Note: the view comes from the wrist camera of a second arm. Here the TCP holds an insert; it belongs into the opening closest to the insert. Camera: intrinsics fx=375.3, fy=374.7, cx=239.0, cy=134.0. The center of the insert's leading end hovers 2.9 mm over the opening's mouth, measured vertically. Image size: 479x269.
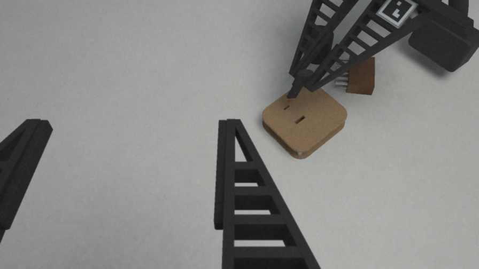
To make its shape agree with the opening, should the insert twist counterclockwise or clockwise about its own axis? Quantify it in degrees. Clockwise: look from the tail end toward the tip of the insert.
Can't tell exactly from this view: somewhere between 5 degrees counterclockwise and 50 degrees counterclockwise. A closer look or another angle would help.

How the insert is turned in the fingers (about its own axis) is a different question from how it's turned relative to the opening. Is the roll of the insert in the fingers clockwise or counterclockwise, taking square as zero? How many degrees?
Can't tell exactly from this view: somewhere between 49 degrees clockwise and 4 degrees clockwise. I'd look again from closer, or from another side.

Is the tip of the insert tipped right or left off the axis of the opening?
left

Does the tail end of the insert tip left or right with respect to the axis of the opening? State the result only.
right

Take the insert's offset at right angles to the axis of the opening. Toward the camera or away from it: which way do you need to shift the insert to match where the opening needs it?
Toward

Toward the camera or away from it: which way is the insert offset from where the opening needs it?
Away

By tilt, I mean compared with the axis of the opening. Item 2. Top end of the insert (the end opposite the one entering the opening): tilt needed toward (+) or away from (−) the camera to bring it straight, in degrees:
-6°

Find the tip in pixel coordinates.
[287, 103]

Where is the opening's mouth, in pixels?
[286, 107]

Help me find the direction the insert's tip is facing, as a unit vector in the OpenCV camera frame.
[-0.15, 0.37, 0.92]

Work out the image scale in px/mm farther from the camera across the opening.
1.1

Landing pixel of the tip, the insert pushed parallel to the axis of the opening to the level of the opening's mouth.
[287, 105]

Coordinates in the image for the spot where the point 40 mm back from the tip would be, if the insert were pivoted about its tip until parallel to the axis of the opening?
[289, 70]
